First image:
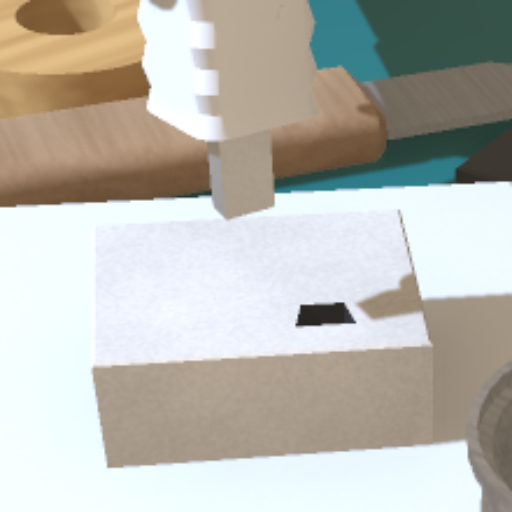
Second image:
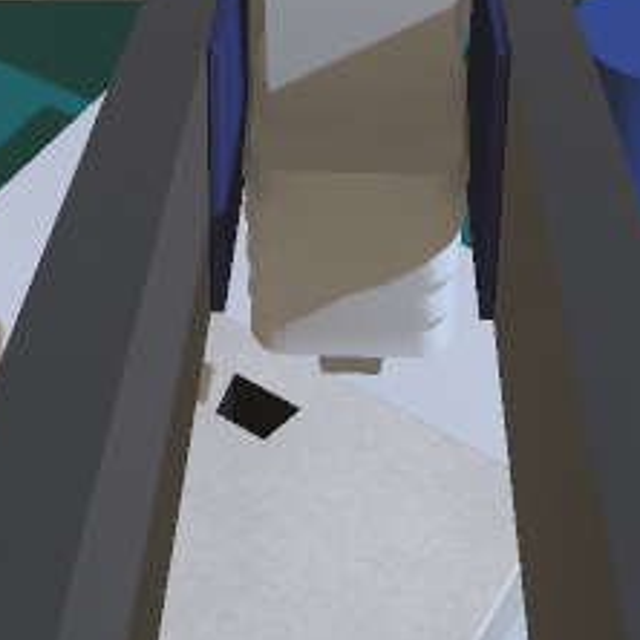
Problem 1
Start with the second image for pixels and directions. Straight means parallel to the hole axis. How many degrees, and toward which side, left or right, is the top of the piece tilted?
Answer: 3.3 degrees, left
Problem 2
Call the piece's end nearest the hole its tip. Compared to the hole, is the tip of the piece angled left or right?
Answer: Right.
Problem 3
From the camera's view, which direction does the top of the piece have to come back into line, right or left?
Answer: Right
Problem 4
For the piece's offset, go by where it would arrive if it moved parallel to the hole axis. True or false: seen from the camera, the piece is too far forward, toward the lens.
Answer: True
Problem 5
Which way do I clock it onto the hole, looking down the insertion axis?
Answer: Clockwise
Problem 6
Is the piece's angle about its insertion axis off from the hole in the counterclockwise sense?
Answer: Yes.
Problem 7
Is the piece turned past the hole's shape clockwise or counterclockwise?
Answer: counterclockwise
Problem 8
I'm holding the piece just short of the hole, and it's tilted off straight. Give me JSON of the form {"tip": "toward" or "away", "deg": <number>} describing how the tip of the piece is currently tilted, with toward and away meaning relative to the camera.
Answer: {"tip": "away", "deg": 5.5}
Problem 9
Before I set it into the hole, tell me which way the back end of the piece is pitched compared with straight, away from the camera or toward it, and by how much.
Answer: Toward the camera by 5.5°
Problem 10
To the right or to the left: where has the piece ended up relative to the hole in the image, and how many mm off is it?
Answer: To the right, 9 mm
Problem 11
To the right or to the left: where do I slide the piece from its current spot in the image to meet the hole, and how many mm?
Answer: To the left, 9 mm
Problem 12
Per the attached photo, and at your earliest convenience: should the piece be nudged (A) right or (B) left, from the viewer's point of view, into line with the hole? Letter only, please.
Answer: B
